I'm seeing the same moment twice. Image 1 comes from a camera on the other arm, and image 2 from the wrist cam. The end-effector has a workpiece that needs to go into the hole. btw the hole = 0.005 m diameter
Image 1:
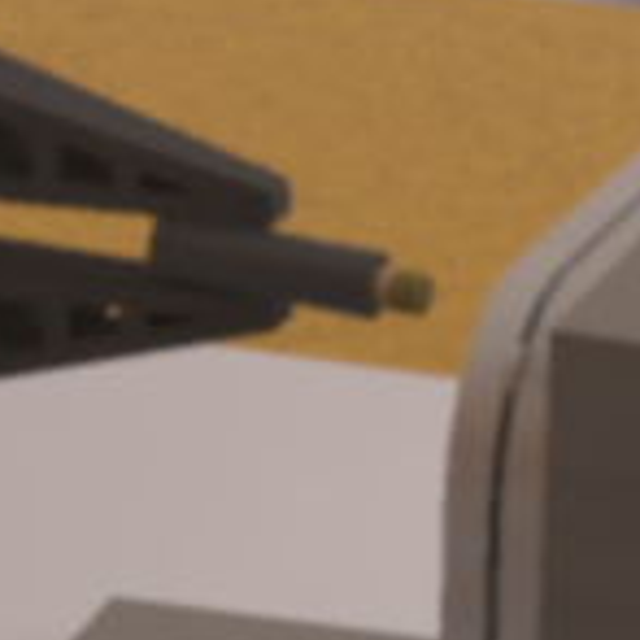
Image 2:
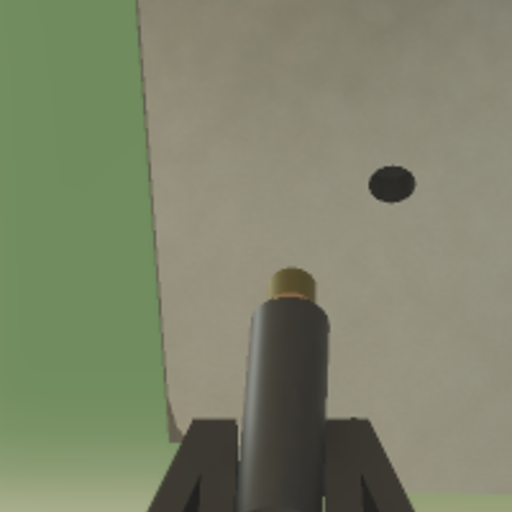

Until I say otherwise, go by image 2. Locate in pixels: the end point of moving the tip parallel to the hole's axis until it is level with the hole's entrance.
(294, 163)
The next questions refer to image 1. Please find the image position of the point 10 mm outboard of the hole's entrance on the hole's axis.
(511, 392)
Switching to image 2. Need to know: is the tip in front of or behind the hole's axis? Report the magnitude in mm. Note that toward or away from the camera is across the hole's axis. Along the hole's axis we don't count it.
In front, 3.0 mm
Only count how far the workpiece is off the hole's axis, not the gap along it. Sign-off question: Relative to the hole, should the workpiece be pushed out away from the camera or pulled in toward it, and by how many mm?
Out away from the camera, 3.0 mm
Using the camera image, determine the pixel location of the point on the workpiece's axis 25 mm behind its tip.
(279, 489)
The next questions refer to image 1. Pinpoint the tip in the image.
(426, 295)
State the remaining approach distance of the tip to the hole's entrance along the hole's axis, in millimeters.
18.7 mm
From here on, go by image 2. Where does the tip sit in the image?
(292, 284)
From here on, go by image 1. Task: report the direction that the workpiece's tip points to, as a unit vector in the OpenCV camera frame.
[0.96, 0.21, -0.17]
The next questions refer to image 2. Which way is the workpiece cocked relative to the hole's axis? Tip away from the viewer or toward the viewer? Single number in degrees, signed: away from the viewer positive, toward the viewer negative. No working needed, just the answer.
-2
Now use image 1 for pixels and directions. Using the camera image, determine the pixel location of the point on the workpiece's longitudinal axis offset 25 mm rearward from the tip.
(204, 251)
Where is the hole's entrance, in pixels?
(602, 406)
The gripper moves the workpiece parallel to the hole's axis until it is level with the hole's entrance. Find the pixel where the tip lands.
(598, 322)
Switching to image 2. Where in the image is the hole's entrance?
(392, 184)
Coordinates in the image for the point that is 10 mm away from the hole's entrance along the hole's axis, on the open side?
(395, 246)
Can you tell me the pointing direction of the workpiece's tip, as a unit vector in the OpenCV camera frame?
[0.03, -0.74, 0.68]
